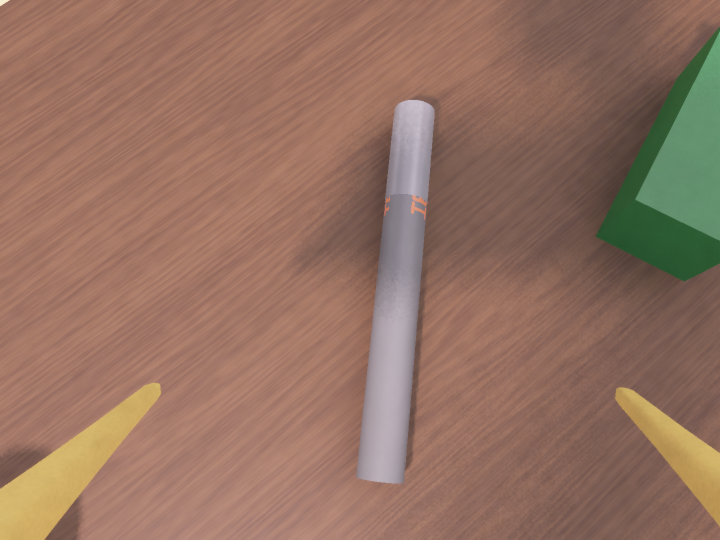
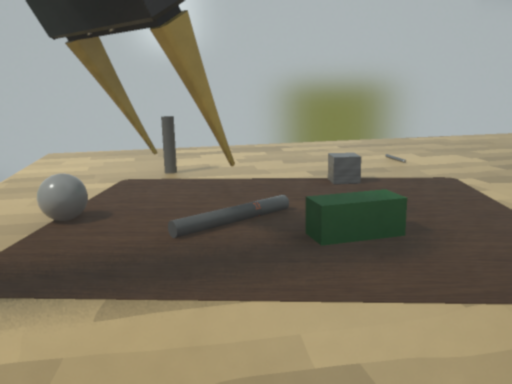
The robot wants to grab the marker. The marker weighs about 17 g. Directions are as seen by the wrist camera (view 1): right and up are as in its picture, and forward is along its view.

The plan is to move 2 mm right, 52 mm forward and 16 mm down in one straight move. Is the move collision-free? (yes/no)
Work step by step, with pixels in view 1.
Path of the gripper's tip: (383, 391) to (383, 403)
Height above the table: 69 mm to 15 mm
Nothing is in the way.
Answer: yes

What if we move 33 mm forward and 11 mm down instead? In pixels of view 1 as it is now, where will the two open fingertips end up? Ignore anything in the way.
(200, 402) and (563, 406)

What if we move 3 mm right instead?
(174, 389) and (630, 394)

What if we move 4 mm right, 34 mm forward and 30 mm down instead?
(214, 464) and (575, 470)

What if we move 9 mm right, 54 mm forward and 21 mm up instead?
(245, 292) and (568, 293)
